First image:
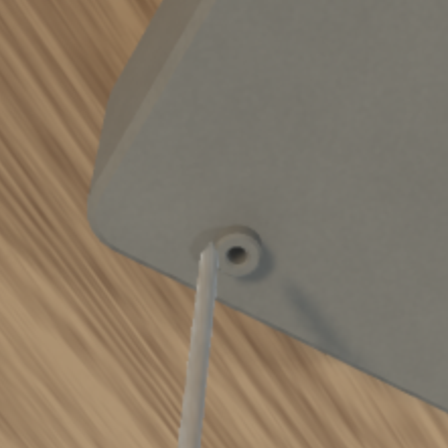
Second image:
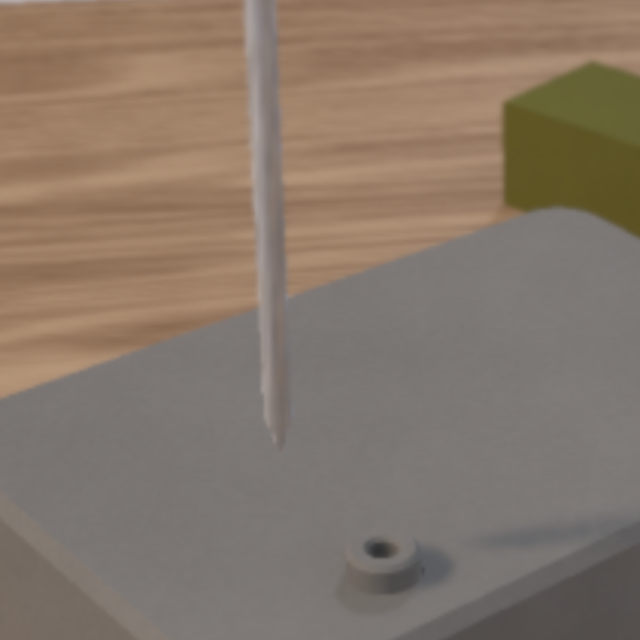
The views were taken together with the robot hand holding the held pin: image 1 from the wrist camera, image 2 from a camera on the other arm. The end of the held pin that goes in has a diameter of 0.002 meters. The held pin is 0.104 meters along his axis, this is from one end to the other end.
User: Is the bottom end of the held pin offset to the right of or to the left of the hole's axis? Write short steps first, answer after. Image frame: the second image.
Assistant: Leading end at (279, 450), hole at (383, 547)
Gap along the axis ≈ 8.7 mm
Pushed straight in, it lands at (286, 548)
Its miss has a component of 96.2 px to the left
Scale that way ≈ 13.4 px/mm
Offset = 96.2 / 13.4 = 7.2 mm
Answer: Left

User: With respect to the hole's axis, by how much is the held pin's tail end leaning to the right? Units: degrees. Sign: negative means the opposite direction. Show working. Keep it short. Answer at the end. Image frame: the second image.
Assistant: Leading end at (279, 450)
30 mm back along its center line: (262, 71)
If it were straight, that would be at (252, 62)
The difference has a component of 10.5 px to the right
At about 15.56 px/mm, that's 10.5 / 15.56 = 0.7 mm
Its tail end leans asin(0.7 / 30) = 1° that way, so its leading end points to the left
Answer: +1

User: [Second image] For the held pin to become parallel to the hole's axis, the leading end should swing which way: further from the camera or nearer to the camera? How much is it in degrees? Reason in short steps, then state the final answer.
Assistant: Leading end at (279, 450)
30 mm back along its center line: (262, 71)
If it were straight, that would be at (252, 62)
The difference has a component of 8.9 px nearer to the camera
At about 5.75 px/mm, that's 8.9 / 5.75 = 1.5 mm
Its tail end leans asin(1.5 / 30) = 3° that way, so its leading end points further from the camera
Answer: Nearer, 3°
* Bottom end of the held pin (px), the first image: (211, 242)
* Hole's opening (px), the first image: (237, 256)
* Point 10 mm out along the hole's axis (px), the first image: (236, 301)
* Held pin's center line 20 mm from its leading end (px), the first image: (199, 350)
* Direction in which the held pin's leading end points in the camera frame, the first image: [0.03, -0.58, 0.82]
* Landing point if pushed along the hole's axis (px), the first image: (213, 205)

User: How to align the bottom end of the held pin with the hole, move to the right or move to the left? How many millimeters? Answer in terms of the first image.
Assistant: Right, 2.9 mm
